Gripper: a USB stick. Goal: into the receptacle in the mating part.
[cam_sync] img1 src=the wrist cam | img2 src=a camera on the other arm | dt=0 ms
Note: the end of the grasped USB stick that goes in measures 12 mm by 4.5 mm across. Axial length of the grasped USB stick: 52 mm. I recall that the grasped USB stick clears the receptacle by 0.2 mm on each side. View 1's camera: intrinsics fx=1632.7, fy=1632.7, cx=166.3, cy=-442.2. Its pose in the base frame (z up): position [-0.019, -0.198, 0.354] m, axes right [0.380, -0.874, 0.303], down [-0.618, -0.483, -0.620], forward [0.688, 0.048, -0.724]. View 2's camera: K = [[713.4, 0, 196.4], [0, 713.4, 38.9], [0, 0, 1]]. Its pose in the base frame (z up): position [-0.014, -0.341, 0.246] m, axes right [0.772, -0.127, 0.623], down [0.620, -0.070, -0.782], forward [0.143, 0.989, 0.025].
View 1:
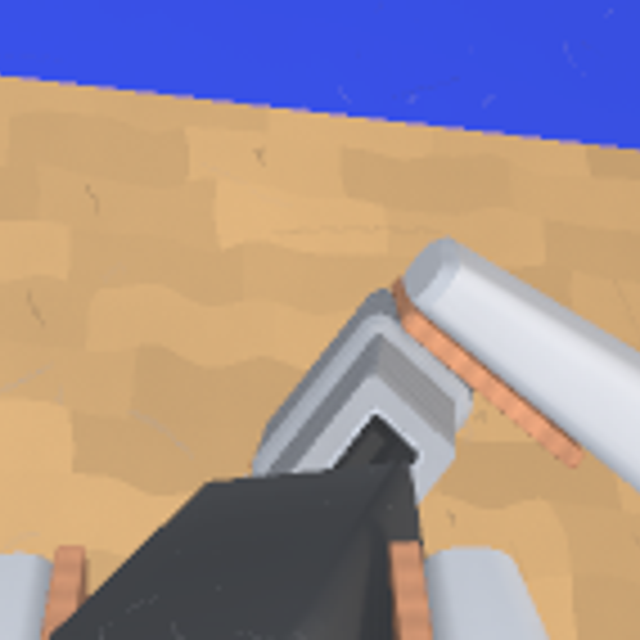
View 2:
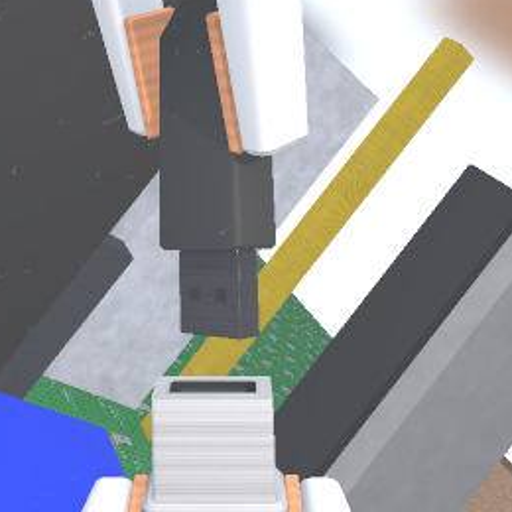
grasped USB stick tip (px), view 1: (342, 500)
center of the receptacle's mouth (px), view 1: (352, 491)
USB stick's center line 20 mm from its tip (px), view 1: (290, 575)
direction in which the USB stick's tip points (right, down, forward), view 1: [0.28, 0.27, 0.92]
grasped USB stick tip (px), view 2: (218, 334)
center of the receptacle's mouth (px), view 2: (212, 387)
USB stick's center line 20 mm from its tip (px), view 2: (215, 195)
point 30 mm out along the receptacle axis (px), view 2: (207, 175)
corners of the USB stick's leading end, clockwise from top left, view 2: (179, 333), (199, 329), (260, 336), (240, 339)
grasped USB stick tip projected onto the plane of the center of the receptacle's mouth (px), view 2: (220, 384)
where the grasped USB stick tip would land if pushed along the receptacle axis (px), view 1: (348, 469)
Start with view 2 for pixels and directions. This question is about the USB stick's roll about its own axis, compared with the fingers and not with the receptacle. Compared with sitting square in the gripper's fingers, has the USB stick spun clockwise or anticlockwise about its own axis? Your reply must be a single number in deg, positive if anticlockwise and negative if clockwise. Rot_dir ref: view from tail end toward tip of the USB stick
7
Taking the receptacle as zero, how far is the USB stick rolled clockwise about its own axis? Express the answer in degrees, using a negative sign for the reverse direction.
40
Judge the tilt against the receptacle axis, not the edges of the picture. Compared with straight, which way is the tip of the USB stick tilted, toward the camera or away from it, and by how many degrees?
Toward the camera, 8°
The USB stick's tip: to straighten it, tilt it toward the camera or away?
Away, by 8°.
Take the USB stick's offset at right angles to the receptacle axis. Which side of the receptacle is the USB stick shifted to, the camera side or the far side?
The far side, 1.2 mm.
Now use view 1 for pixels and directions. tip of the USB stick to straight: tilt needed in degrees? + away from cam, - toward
-4°
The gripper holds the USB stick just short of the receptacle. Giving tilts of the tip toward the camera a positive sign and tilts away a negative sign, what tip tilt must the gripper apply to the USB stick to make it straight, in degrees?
+4°
